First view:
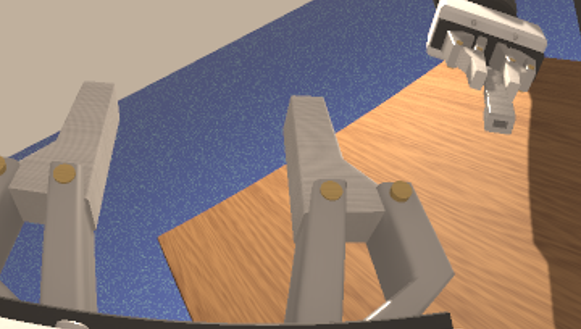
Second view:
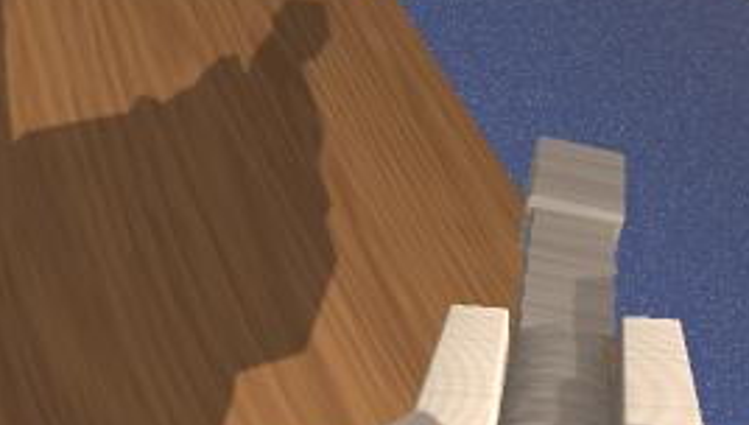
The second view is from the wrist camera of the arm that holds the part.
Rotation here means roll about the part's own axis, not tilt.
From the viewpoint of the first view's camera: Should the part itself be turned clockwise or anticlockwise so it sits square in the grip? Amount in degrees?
Clockwise, 10°
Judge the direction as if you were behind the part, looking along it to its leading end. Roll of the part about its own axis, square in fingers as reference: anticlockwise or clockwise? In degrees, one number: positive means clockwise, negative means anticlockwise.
10
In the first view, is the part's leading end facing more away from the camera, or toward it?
Toward
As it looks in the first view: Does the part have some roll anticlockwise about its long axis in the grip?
Yes
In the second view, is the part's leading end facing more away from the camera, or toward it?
Away
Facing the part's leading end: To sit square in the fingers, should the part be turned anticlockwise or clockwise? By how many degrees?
Clockwise, 10°
